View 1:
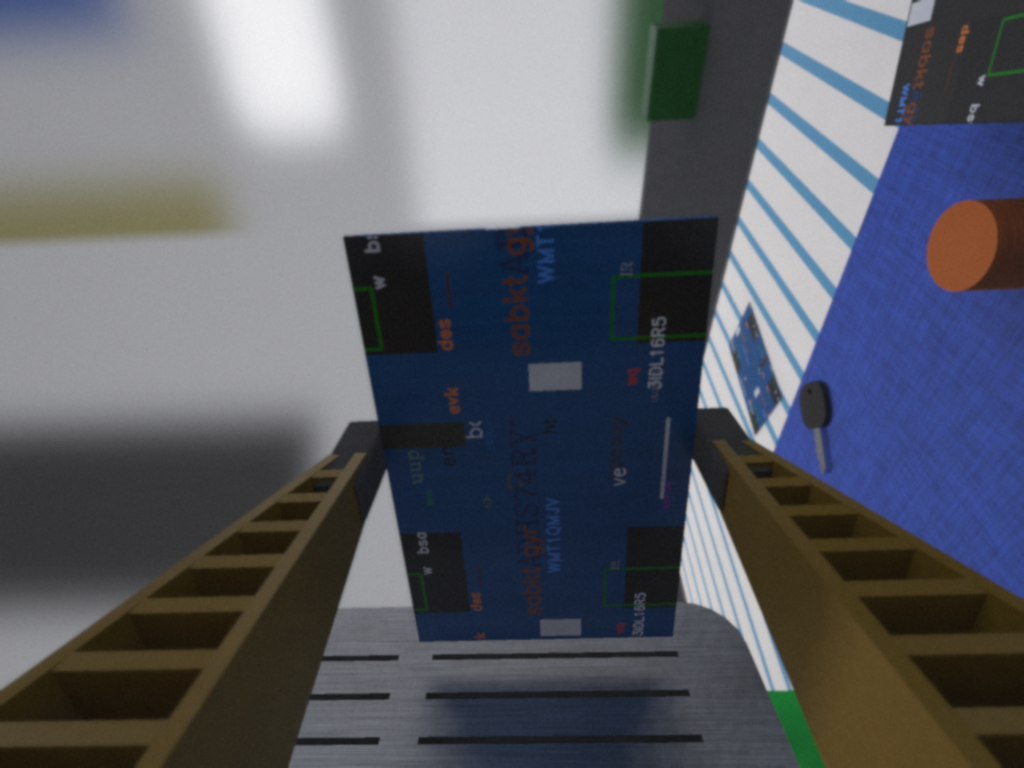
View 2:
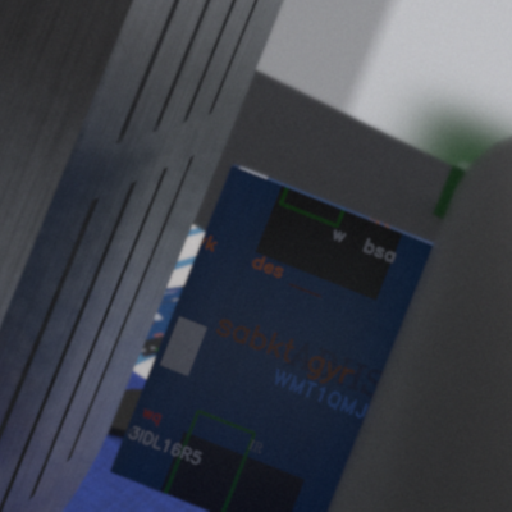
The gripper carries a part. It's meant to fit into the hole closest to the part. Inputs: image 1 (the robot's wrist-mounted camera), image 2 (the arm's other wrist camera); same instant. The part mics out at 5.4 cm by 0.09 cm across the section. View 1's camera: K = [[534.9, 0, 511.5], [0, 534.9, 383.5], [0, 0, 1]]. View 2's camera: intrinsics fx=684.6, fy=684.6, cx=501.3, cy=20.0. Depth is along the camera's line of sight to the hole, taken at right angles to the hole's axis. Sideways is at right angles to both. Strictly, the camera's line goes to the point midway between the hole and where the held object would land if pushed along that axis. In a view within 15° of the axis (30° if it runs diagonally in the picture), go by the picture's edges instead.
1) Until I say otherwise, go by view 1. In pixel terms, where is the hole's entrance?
(554, 655)
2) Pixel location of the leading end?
(544, 638)
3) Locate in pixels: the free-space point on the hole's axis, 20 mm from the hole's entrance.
(553, 589)
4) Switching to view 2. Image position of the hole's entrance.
(130, 308)
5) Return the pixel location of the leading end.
(171, 317)
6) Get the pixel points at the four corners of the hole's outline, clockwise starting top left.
(188, 161), (192, 160), (73, 452), (67, 458)
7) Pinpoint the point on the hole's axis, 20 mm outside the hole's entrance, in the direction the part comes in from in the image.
(242, 353)
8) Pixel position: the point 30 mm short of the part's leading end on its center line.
(341, 384)
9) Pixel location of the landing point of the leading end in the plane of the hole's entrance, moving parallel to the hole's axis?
(130, 300)
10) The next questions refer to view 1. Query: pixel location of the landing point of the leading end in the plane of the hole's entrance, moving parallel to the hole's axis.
(545, 661)
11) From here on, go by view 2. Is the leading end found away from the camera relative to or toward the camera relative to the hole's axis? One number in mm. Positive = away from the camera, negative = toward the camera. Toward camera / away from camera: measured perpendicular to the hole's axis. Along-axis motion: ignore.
-2.1
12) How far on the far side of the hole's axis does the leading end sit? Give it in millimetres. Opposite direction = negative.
-2.1
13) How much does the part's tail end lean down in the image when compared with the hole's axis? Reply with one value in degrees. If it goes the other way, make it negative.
0
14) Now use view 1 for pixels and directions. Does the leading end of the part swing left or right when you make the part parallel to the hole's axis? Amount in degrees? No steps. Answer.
0°
